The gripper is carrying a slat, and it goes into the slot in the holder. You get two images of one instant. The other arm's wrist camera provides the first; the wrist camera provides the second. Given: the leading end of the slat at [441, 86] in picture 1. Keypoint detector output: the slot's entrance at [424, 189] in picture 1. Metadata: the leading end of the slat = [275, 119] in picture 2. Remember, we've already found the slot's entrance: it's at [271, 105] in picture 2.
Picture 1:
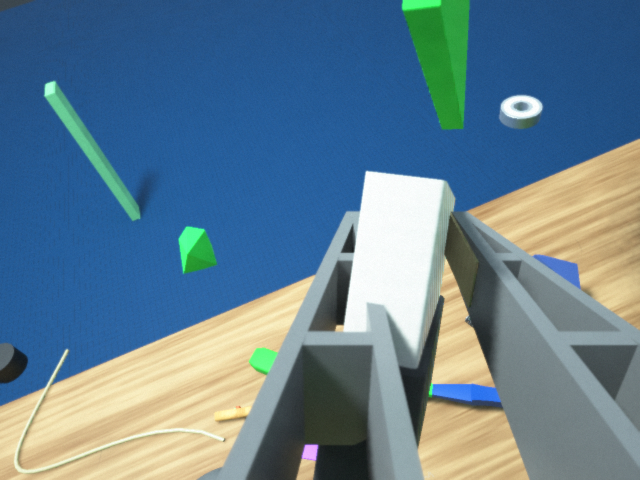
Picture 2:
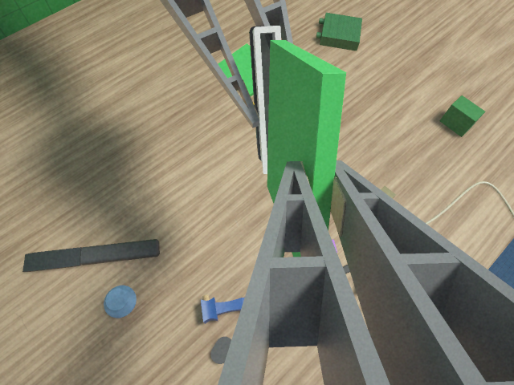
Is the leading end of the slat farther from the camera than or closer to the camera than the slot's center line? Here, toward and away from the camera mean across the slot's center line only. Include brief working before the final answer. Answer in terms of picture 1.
Leading end at [441, 86], slot at [424, 189]
Gap along the axis ≈ 23.3 mm
Pushed straight in, it lands at [425, 190]
Its miss has a component of 0.6 px farther from the camera
Scale that way ≈ 0.2 px/mm
Offset = 0.6 / 0.2 = 3.0 mm
Answer: farther

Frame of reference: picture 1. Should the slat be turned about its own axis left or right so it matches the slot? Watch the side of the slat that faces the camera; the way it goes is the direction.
right

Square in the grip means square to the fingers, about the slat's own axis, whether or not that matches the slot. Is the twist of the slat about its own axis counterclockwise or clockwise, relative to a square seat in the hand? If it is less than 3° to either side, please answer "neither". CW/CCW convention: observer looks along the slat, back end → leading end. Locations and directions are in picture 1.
neither

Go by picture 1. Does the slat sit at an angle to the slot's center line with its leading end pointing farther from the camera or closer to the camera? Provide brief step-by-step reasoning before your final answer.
Leading end at [441, 86]
10 mm back along its center line: [443, 43]
If it were straight, that would be at [448, 40]
The difference has a component of 2.0 px farther from the camera
At about 1.59 px/mm, that's 2.0 / 1.59 = 1.3 mm
Its back end leans asin(1.3 / 10) = 7° that way, so its leading end points closer to the camera
Answer: closer

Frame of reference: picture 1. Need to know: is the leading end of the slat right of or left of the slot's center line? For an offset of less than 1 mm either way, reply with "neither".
neither

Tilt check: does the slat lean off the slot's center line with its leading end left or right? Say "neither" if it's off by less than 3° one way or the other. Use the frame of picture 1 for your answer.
right

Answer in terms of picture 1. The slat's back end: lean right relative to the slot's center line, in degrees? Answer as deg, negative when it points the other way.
-5

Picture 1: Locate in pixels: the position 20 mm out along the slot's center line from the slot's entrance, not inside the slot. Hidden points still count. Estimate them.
[438, 98]

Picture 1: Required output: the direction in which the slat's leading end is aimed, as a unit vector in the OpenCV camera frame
[-0.07, 1.00, -0.06]

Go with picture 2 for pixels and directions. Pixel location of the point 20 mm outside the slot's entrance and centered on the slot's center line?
[274, 111]

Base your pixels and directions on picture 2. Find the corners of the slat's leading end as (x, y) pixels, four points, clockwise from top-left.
[270, 40], [285, 39], [279, 185], [267, 186]

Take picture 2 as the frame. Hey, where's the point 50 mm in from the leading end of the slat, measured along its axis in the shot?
[304, 166]

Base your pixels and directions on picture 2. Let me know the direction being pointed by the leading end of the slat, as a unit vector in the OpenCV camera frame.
[-0.15, -0.46, 0.87]

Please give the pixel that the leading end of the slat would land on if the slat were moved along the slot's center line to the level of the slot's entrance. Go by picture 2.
[271, 110]

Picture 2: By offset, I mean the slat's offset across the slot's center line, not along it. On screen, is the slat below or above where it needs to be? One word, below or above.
below

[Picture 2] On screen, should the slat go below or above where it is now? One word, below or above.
above
